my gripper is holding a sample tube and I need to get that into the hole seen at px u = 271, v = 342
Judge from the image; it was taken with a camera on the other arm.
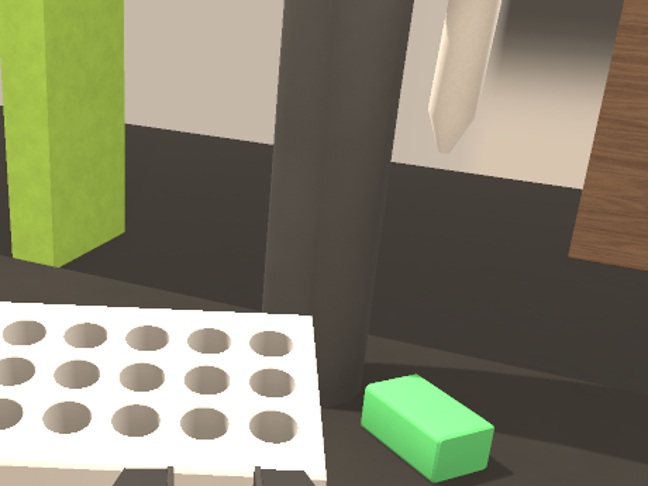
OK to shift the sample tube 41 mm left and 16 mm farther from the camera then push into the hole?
Yes. It's already straight, so go ahead.
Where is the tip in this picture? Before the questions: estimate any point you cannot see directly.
(444, 151)
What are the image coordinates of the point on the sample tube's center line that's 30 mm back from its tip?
(468, 33)
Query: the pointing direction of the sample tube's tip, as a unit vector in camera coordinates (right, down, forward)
[-0.03, 0.78, 0.63]
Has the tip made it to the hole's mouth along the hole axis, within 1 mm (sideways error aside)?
no
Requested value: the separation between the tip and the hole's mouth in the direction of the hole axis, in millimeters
80 mm
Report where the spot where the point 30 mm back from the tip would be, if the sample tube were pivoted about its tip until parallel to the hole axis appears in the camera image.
(467, 33)
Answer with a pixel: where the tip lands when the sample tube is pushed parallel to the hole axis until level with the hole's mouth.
(395, 391)
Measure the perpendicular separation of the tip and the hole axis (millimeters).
44 mm
